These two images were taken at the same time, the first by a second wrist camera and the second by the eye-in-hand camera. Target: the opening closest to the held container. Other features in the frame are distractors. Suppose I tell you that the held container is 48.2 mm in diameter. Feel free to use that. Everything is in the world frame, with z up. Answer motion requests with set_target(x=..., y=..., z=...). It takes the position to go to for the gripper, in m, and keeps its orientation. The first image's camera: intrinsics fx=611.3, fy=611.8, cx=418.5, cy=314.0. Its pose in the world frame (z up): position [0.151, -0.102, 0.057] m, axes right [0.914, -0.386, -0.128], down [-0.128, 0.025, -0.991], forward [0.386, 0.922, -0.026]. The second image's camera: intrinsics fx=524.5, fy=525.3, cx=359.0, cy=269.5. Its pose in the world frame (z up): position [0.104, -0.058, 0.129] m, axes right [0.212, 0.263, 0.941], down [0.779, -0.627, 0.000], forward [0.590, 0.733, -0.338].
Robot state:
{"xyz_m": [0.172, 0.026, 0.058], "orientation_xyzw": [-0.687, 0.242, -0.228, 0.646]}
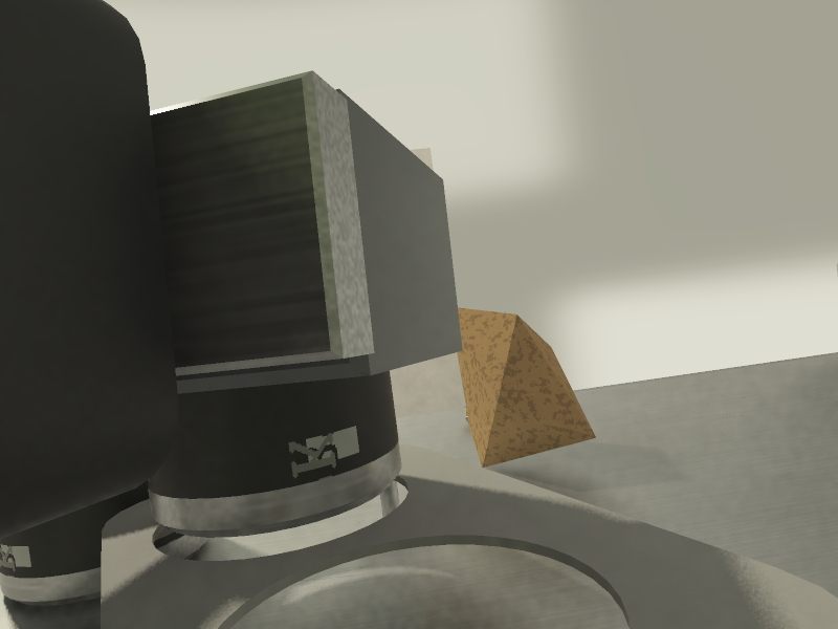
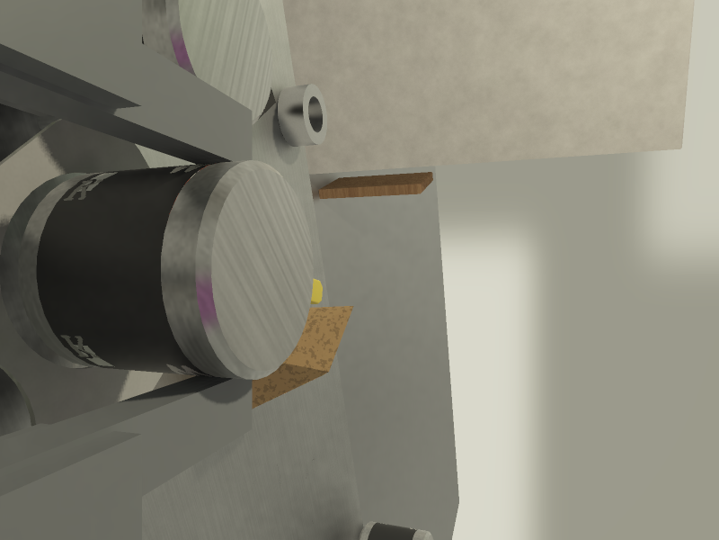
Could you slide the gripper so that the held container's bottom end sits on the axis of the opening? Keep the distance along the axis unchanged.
set_target(x=0.172, y=0.026, z=0.058)
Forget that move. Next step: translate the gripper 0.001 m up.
set_target(x=0.172, y=0.026, z=0.059)
